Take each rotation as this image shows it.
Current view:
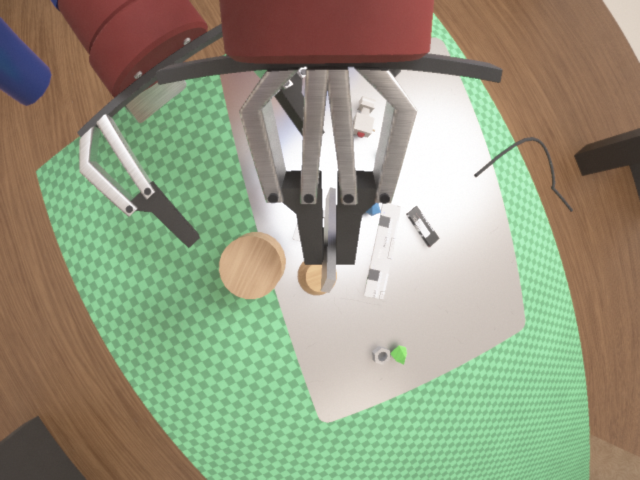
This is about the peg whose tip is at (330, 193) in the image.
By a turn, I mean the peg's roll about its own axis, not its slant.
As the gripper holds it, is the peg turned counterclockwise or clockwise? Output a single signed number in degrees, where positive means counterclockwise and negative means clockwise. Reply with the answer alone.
-18

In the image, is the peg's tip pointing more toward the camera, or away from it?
away
